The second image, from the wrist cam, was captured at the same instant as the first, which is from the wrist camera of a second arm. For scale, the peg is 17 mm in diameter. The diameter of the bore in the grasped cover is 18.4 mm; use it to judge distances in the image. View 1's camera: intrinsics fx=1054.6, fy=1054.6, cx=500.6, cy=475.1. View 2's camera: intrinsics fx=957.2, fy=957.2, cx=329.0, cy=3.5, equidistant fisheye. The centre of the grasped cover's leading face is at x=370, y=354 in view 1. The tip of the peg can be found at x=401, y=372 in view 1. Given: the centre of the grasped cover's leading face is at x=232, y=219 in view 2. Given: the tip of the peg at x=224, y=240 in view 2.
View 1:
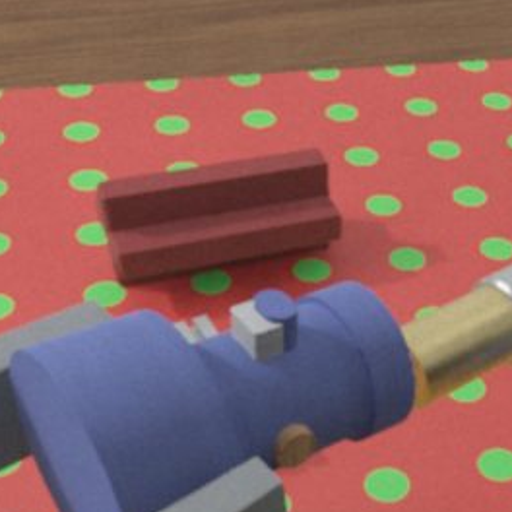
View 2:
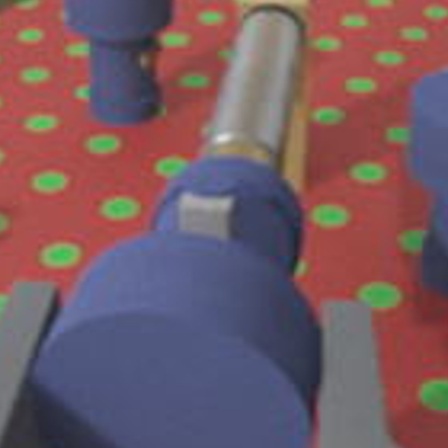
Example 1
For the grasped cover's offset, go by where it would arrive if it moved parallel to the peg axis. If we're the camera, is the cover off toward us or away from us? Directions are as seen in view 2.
toward us
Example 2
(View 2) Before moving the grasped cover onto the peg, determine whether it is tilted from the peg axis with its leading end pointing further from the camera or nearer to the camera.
Further
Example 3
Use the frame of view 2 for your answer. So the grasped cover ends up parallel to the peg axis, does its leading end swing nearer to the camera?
Yes
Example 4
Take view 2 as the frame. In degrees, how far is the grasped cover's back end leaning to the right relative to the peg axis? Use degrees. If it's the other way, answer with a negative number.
-3
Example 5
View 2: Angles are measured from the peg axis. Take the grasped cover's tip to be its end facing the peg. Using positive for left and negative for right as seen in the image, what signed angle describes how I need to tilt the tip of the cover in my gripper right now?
3°
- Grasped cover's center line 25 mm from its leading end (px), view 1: x=255, y=399
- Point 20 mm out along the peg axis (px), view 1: x=321, y=413
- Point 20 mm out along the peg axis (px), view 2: x=211, y=299
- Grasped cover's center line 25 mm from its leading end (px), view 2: x=208, y=293
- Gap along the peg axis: 10.7 mm
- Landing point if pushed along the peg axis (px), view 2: x=239, y=190
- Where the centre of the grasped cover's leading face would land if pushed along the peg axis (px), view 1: x=414, y=333
